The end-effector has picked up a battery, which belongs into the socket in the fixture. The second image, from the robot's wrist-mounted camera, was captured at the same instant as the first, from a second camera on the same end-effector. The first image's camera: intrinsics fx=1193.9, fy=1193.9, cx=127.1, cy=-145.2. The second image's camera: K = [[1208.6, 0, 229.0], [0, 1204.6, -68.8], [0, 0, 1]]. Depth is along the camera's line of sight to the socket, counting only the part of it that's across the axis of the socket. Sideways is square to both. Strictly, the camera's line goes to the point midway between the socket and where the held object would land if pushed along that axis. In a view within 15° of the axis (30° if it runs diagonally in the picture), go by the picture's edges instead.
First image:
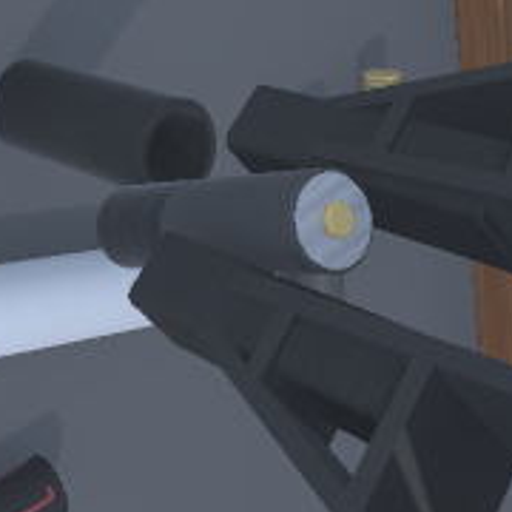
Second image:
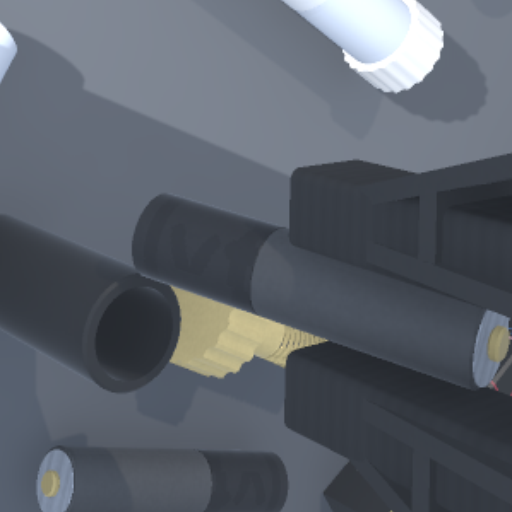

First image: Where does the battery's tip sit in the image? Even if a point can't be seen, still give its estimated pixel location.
[130, 227]

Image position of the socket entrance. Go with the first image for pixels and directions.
[179, 152]

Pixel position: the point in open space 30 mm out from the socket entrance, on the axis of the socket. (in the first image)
[344, 205]

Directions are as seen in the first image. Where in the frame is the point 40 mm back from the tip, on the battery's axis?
[310, 221]

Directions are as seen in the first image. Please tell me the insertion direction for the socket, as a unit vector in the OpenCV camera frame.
[-0.62, -0.02, 0.78]

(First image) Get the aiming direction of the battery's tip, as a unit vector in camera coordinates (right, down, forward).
[-0.47, 0.28, 0.84]

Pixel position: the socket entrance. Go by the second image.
[134, 333]

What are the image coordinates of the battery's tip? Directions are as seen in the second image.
[155, 233]

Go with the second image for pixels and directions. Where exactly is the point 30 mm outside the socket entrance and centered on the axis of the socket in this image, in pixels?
[295, 412]

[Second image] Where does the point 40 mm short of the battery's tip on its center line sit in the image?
[456, 330]

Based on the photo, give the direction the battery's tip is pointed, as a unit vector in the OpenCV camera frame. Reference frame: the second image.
[-0.83, -0.12, 0.54]

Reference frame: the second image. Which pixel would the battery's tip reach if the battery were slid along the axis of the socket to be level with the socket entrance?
[147, 231]

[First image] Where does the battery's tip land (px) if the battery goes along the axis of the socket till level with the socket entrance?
[122, 223]

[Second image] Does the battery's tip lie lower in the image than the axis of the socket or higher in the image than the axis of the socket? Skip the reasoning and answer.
higher

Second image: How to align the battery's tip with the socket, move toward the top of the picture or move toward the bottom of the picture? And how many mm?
down, 12 mm

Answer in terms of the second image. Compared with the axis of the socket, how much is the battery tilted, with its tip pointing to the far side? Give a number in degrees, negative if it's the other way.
-19

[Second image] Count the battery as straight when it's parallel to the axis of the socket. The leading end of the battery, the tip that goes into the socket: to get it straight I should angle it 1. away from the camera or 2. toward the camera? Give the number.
1
